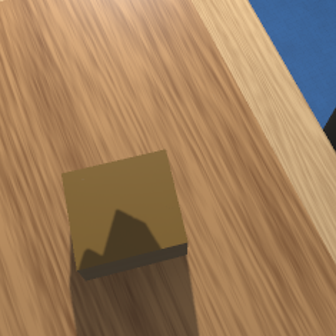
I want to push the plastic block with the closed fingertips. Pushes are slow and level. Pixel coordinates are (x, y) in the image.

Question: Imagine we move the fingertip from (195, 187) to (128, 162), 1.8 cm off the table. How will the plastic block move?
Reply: It slides, and turns counterclockwise by about 40° (seen from above).
